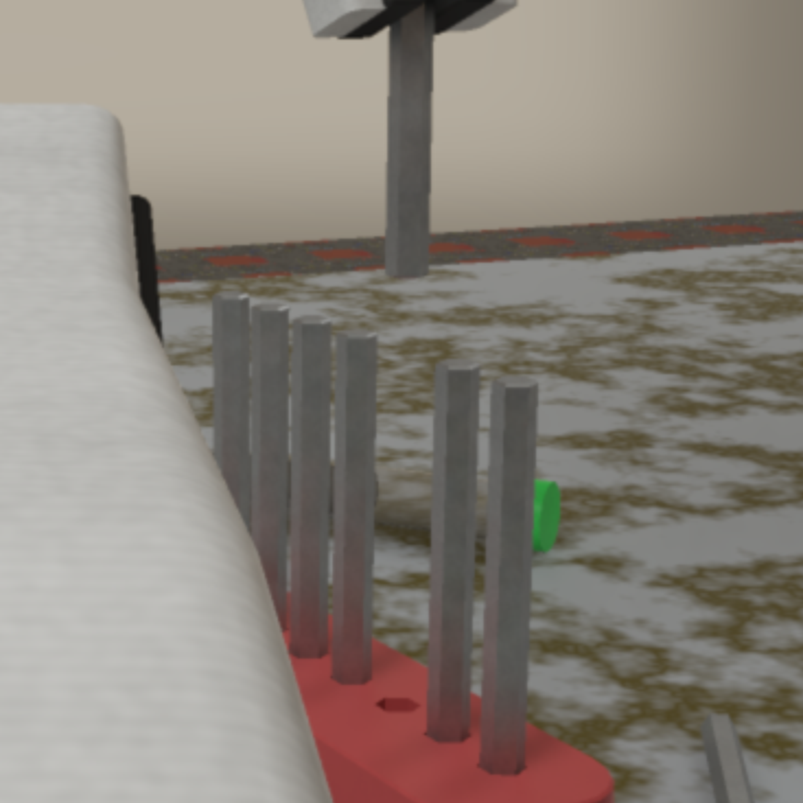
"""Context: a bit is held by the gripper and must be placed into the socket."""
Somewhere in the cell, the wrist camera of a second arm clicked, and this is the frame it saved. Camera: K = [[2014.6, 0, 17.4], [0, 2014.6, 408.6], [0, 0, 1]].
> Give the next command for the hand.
It's lined up and straight, so push it straight in.
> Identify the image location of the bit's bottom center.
(406, 275)
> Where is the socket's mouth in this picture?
(397, 704)
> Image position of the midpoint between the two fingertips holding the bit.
(415, 20)
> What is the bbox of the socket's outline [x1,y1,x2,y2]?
[375, 697, 420, 712]
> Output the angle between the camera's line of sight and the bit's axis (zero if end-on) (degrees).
81°
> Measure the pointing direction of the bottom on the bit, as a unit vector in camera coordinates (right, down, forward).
[0.02, 0.97, 0.22]
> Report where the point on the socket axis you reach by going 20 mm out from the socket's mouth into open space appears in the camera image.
(400, 572)
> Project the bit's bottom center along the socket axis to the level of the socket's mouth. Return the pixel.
(397, 705)
